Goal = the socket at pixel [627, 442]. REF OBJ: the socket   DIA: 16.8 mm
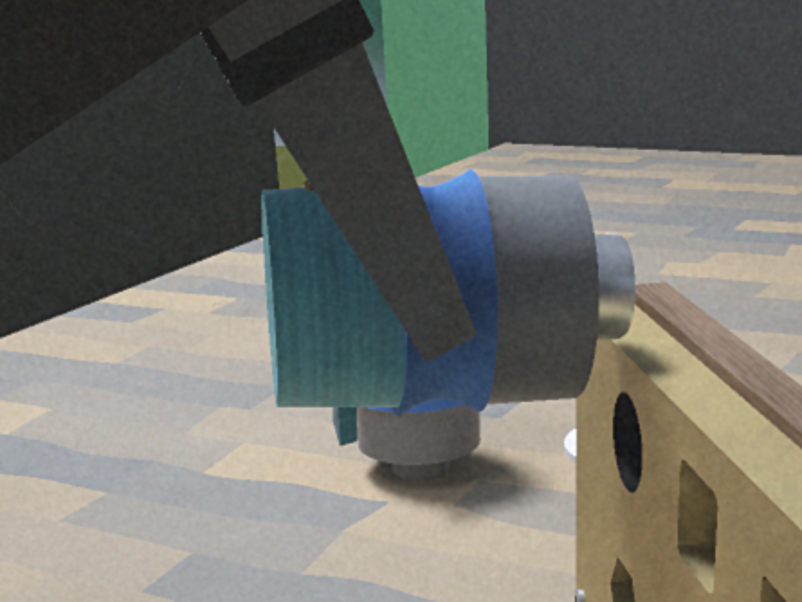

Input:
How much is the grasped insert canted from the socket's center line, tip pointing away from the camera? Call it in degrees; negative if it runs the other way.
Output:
1
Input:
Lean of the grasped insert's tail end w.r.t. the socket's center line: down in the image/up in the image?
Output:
Up
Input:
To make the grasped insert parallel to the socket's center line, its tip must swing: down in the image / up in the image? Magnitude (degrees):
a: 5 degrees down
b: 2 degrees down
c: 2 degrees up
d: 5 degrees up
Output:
c
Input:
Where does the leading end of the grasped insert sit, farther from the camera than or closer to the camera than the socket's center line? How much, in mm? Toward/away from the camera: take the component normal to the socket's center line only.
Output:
4.8 mm closer
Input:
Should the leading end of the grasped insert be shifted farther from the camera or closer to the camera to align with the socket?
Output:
Farther
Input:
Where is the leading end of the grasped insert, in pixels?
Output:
[620, 286]
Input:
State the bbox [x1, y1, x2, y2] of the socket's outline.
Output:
[612, 391, 642, 492]
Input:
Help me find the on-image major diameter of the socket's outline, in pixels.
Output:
102
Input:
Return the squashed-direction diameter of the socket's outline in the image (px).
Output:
28
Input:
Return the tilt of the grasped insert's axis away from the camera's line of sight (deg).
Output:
73
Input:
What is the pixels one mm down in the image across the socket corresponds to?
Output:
6.1
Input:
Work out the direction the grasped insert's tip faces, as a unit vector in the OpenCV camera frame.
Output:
[0.98, -0.07, 0.18]
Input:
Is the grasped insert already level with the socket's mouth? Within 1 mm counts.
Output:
Yes
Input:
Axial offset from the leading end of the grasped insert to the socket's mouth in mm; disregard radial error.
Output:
0.5 mm
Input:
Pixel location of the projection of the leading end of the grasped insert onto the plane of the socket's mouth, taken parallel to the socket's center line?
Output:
[623, 286]
